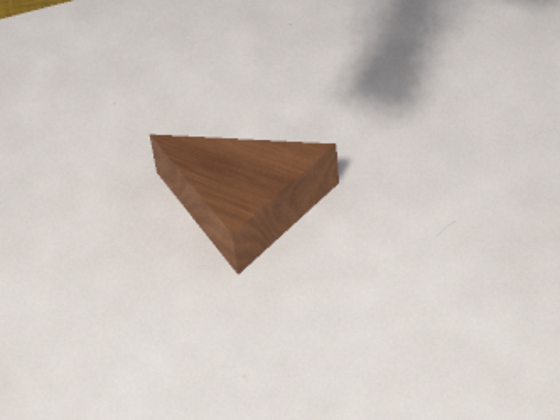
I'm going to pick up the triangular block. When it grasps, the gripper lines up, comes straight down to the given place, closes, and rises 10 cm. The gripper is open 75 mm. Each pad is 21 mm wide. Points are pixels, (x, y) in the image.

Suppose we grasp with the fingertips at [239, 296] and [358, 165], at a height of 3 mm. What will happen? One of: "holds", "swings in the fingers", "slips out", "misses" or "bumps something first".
holds
